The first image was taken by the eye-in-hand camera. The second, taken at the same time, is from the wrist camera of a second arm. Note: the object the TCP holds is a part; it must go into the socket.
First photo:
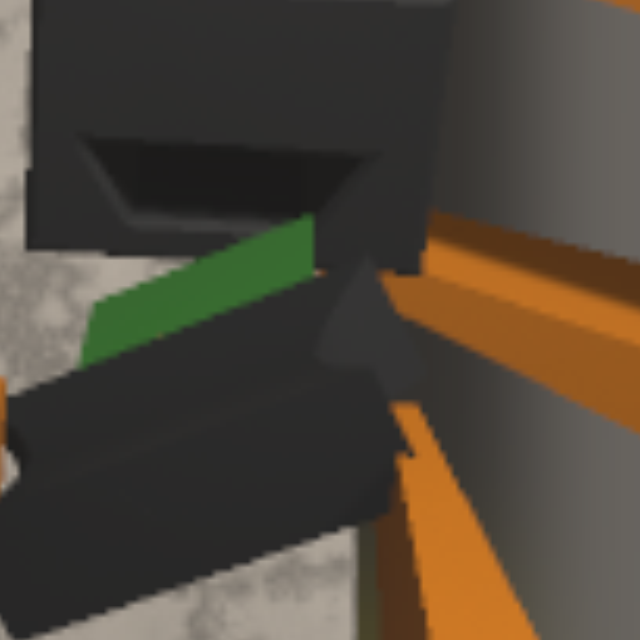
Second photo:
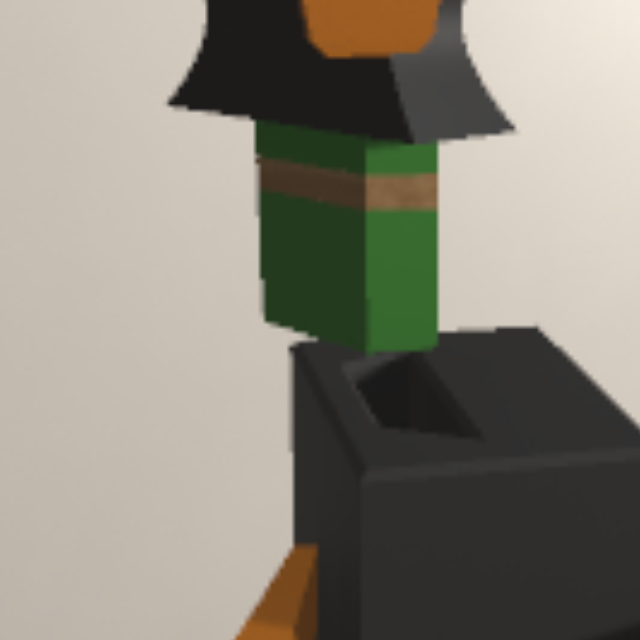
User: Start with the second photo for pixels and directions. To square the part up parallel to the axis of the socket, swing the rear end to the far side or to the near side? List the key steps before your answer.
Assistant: If it were straight, the part would be seen about 72° from end-on
It's seen about 75° from end-on
Its rear end leans 75 - 72 = 3° to the far side, so its leading end points to the near side
Answer: Near side
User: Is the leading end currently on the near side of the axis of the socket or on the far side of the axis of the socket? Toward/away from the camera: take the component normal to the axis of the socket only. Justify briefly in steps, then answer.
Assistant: The second photo: leading end at (335,332), socket at (402,390)
The first photo: leading end at (215,281), socket at (222,189)
Let g be the gap along the axis, d the offset away from the second photo's camera, and s the offset to the right in the second photo
s ≈ -7.0 mm
In the second photo it looks 6.1 mm out along the axis: 0.94 g + 0.34 d + 0.01 s = 6.1
In the first photo it looks -0.5 mm across the axis (right is positive): -0.97 d + 0.25 s = -0.5
Solving: g = 7.0 mm, d = -1.3 mm
Answer: Near side
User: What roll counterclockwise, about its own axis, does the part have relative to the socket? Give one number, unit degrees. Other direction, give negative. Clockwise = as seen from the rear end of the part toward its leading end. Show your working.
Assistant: Across its leading end, its midline runs from (314,337) to (356,327)
Matched to the socket, that would run from (308,334) to (362,330)
So it's rolled about 29° counterclockwise
Answer: 29
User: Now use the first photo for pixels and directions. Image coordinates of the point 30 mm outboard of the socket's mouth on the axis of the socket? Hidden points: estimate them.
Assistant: (219,327)
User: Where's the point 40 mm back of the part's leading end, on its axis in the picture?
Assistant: (186,497)
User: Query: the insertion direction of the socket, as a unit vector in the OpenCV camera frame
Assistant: [0.07, -0.43, 0.90]
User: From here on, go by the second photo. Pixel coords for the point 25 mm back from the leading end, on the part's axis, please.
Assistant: (330,89)
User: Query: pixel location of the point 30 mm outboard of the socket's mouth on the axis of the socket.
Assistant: (403,109)
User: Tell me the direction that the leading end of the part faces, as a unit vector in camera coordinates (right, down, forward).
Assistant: [0.00, 0.94, 0.33]
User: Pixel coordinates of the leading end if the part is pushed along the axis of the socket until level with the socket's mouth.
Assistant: (336,395)
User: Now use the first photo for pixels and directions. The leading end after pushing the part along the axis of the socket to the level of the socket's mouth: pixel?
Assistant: (216,250)
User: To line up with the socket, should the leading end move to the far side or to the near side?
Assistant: Near side
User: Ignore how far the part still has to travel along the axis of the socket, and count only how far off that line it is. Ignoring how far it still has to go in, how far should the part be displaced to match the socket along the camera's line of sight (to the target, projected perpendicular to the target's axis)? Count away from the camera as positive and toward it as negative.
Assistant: -7.1 mm
